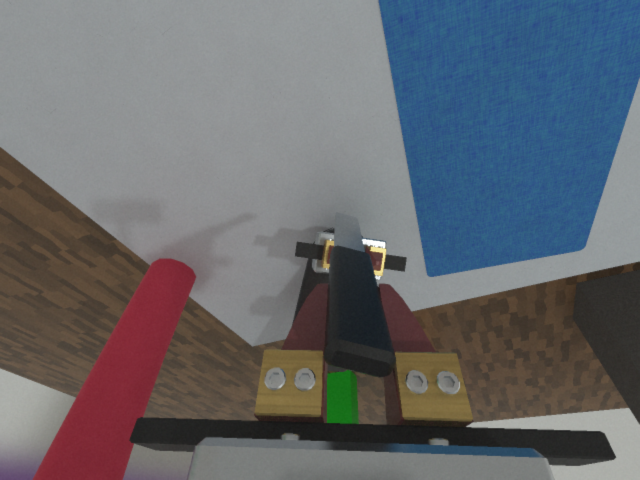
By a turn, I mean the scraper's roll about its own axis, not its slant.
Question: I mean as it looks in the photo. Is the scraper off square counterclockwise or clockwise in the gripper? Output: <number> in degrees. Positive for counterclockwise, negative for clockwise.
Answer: -16
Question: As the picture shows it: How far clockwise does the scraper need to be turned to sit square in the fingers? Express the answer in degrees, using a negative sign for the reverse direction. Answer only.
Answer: -16
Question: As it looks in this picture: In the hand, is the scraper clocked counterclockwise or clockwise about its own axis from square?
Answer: clockwise
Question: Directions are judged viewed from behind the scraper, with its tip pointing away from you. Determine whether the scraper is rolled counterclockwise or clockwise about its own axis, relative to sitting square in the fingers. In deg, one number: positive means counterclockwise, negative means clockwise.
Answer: -16
